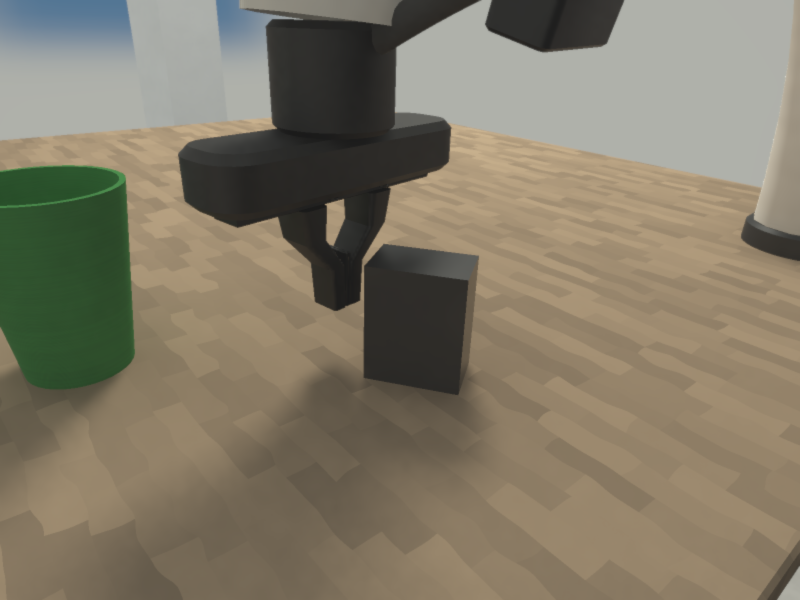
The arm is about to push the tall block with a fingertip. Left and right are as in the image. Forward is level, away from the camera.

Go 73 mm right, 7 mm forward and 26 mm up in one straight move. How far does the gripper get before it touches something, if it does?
About 10 mm
